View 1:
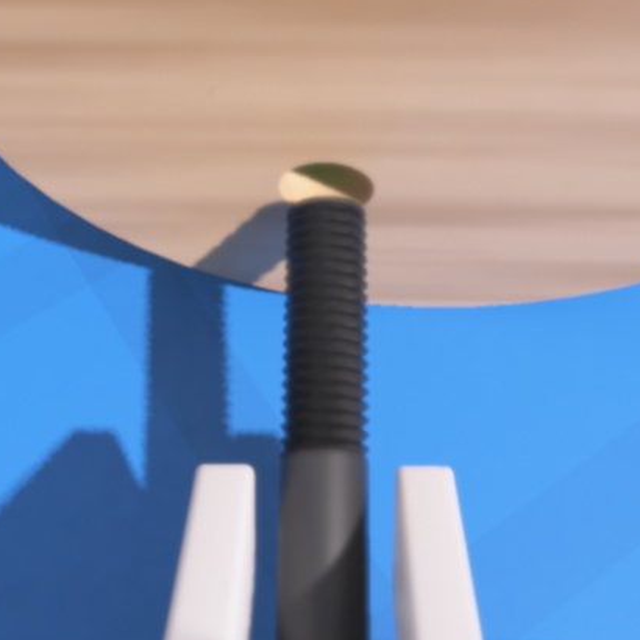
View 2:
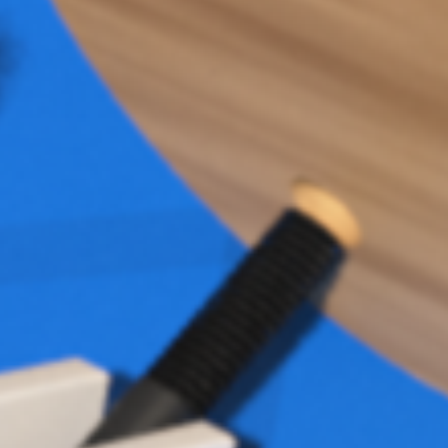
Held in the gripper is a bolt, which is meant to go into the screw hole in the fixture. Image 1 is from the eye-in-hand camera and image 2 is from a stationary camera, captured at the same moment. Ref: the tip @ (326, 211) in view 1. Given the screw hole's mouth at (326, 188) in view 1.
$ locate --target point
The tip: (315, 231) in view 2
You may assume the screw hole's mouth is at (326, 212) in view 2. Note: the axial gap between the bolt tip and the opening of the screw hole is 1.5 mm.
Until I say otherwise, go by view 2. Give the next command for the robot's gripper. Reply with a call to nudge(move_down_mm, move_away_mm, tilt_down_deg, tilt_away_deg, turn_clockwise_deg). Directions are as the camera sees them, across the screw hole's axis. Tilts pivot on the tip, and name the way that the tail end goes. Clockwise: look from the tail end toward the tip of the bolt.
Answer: nudge(-0.5, -0.5, -6, -4, 0)

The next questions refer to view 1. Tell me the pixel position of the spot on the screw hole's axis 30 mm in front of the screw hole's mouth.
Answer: (305, 622)

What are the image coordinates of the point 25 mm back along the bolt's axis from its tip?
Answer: (323, 574)

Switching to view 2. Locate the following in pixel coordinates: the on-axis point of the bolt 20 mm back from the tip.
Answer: (151, 422)

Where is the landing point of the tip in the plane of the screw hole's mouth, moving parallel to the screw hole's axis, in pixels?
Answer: (329, 219)

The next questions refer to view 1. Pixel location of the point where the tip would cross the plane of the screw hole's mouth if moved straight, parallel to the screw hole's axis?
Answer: (327, 193)

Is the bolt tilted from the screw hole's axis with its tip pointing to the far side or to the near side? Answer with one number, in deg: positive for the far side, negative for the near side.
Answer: -7

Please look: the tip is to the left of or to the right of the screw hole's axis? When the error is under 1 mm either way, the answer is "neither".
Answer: neither
